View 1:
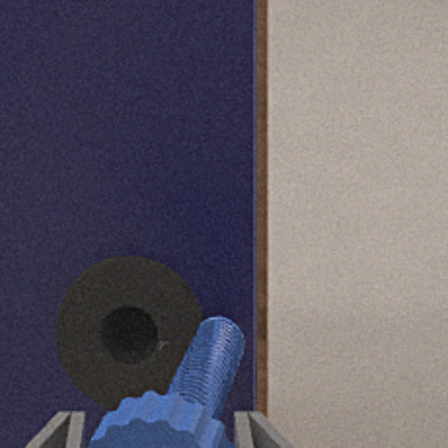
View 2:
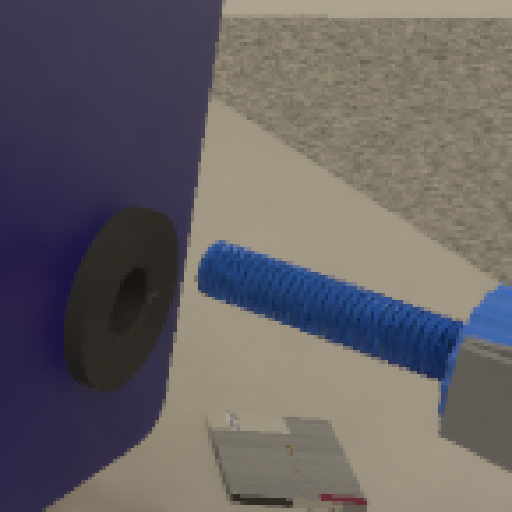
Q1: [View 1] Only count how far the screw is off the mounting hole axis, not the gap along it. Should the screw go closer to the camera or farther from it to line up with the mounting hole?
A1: Farther

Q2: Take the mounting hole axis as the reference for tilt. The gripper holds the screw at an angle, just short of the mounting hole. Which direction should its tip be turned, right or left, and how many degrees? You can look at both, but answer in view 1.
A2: Left, 7 degrees

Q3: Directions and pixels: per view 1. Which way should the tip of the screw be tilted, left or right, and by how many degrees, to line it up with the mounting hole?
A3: Left, 7 degrees

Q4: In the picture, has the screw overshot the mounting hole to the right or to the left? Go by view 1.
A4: It has overshot to the right.
